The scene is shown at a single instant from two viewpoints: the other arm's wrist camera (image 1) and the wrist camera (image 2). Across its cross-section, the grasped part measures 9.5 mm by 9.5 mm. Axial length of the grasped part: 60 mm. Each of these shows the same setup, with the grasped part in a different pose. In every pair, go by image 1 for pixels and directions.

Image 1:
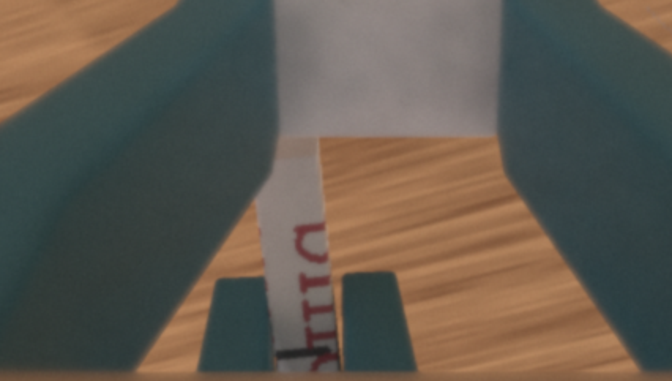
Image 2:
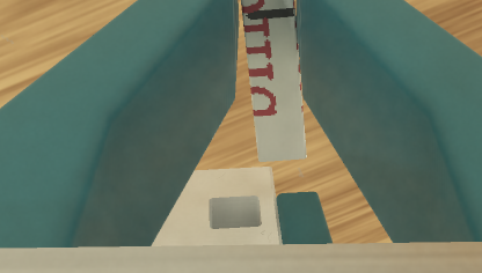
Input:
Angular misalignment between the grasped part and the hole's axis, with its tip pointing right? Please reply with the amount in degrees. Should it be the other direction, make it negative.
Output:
-3.8
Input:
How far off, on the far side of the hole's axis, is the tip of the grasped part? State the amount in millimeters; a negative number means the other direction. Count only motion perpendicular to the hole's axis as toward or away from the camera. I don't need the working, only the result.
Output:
5.2
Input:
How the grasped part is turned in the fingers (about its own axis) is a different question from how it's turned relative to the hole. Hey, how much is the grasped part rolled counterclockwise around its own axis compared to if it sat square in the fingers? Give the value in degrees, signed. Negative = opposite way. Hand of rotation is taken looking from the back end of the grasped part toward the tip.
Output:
0.2
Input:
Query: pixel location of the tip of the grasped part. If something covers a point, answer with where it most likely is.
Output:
(284, 143)

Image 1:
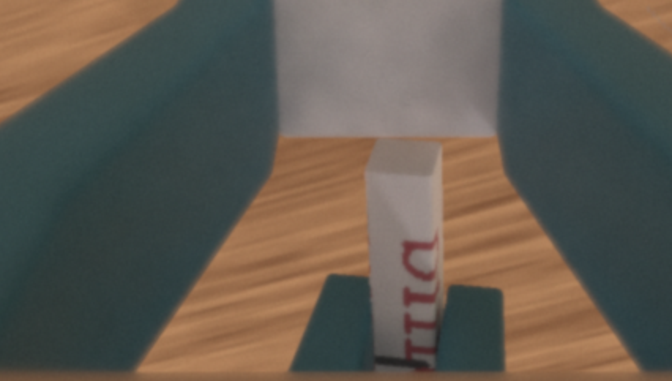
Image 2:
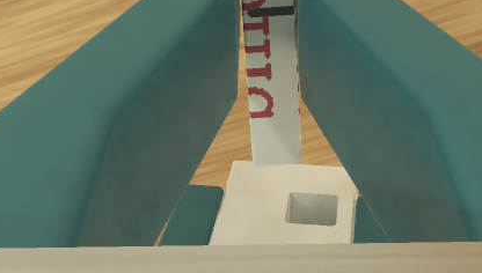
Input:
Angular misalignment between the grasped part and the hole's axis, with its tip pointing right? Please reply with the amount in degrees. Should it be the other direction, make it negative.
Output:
-1.8
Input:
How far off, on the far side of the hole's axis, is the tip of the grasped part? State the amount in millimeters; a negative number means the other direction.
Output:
1.3
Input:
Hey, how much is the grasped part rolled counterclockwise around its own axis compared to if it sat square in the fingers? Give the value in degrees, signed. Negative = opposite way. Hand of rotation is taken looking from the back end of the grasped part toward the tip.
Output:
2.9
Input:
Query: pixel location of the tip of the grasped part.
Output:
(403, 156)

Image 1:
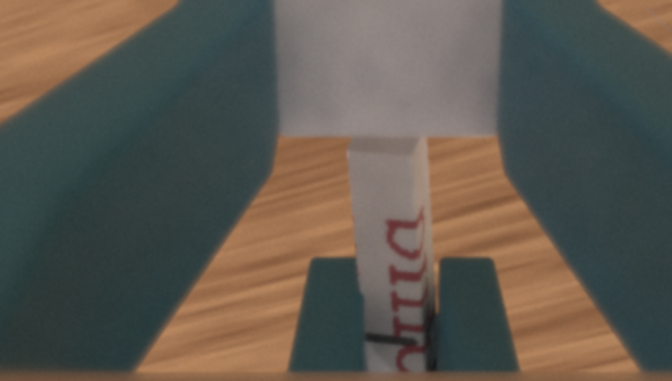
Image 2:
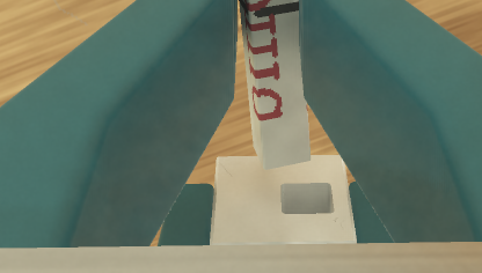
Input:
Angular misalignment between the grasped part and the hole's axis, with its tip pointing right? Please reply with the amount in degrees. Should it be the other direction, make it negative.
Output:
-3.5
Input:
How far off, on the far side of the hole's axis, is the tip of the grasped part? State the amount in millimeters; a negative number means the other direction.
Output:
2.1
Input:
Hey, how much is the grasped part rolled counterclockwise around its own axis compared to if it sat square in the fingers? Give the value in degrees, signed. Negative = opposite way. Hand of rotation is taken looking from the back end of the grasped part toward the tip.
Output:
13.8
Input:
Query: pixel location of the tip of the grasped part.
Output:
(386, 135)

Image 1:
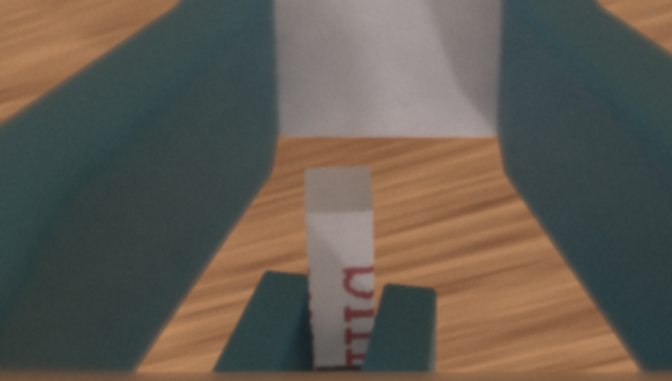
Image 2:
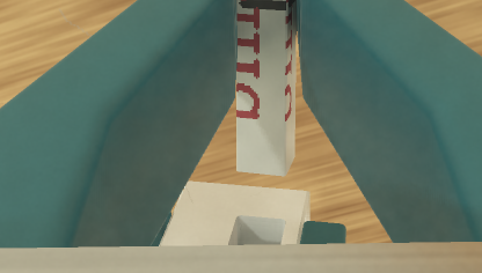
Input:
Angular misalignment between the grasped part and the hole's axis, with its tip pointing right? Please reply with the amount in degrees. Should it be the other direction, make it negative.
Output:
-0.6
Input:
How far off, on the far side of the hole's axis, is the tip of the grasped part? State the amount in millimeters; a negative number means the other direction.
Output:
0.0
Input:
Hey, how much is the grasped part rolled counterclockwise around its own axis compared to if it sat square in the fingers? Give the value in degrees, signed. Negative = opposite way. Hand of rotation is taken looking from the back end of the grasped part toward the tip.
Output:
-12.9
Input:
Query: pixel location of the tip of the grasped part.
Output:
(338, 189)

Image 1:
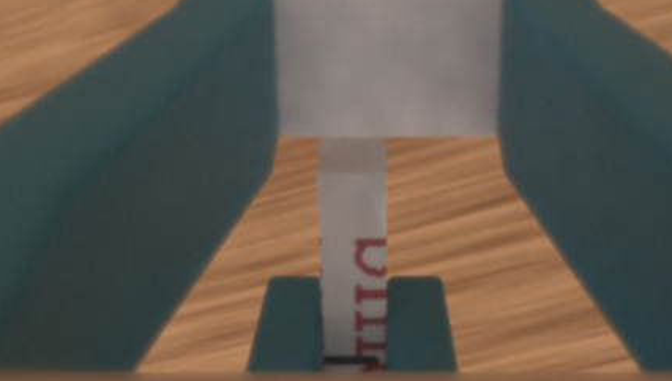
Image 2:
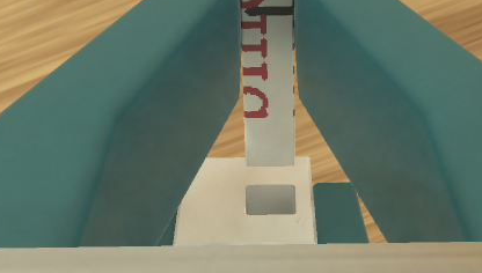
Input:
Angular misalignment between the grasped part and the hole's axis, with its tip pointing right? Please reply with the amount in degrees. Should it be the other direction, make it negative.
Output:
0.0
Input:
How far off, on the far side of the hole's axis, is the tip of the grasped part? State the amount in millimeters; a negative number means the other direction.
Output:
0.0
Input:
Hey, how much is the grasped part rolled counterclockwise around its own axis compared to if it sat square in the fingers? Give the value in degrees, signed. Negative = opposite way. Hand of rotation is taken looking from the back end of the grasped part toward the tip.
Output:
0.0
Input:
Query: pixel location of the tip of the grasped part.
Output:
(352, 154)

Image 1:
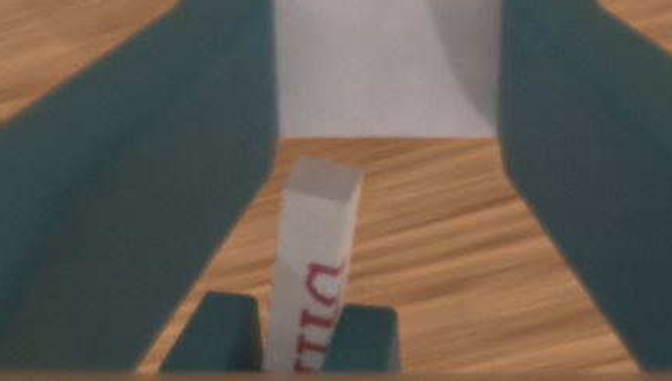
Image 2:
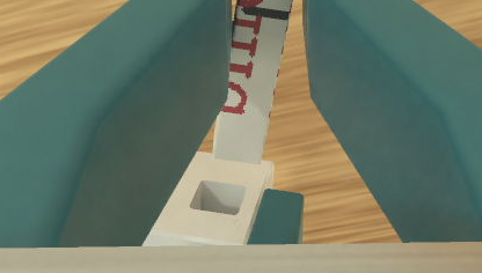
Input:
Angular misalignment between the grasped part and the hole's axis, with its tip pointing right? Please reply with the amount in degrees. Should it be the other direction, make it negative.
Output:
7.8
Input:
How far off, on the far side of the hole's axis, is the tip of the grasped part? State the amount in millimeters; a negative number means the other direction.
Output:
-1.5
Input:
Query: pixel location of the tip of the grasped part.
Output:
(323, 178)
